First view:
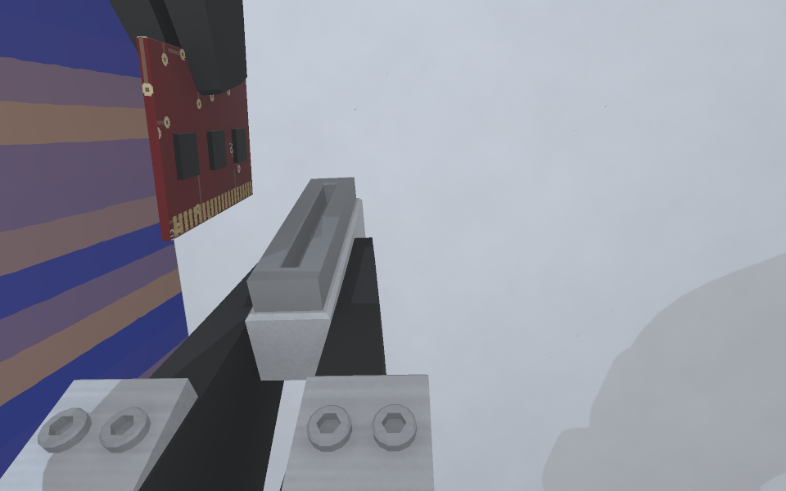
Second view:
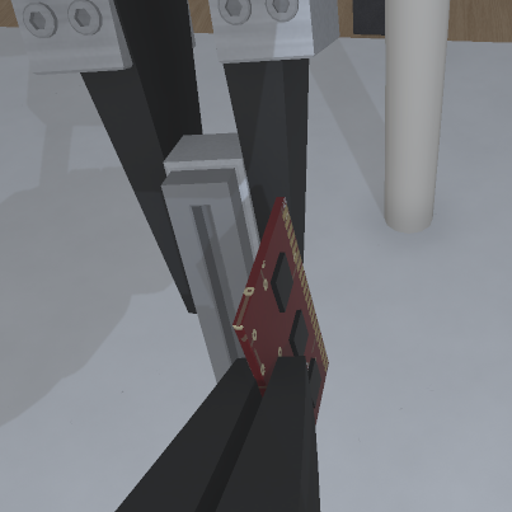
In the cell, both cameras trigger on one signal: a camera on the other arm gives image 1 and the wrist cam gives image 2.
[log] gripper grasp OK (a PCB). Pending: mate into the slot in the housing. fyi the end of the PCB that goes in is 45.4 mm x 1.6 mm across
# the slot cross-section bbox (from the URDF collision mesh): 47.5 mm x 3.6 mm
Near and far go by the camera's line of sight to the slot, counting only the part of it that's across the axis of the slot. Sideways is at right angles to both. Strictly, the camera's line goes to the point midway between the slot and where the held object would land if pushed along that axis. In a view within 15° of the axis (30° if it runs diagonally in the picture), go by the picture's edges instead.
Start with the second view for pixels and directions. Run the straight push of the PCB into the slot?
Not yet. Swing the PCB's tail end 12° toward the viewer, pivoting on its leading end. Roll it 3° clockwise, as seen from its tail end. Shift the PCB 15.1 mm to the left and 14.3 mm away from the viewer. Then slide it straight in.

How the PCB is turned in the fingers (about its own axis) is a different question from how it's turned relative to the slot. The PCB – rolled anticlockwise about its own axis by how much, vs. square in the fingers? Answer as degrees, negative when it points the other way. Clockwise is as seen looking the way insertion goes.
3

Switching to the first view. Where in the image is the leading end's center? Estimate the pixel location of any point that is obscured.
(217, 212)

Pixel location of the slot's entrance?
(313, 216)

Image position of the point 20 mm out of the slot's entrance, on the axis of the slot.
(300, 132)

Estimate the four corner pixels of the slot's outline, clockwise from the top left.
(323, 183), (336, 183), (298, 266), (279, 266)

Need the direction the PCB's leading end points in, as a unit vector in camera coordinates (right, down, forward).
[-0.04, 0.96, 0.29]

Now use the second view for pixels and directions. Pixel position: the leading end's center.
(306, 289)

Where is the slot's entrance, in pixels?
(224, 307)

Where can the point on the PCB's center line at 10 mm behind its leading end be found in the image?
(297, 324)

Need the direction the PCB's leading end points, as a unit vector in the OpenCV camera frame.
[0.12, -0.78, 0.62]

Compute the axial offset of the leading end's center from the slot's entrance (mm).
4.6

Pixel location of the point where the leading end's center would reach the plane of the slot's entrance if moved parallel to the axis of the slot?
(308, 278)

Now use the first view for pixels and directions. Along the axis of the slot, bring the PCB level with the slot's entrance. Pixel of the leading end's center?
(222, 231)

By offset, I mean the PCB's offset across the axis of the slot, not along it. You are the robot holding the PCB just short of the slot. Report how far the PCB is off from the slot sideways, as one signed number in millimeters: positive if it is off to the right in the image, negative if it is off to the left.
-20.8 mm

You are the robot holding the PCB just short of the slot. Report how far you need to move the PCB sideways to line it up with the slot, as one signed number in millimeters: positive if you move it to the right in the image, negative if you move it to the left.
+20.8 mm
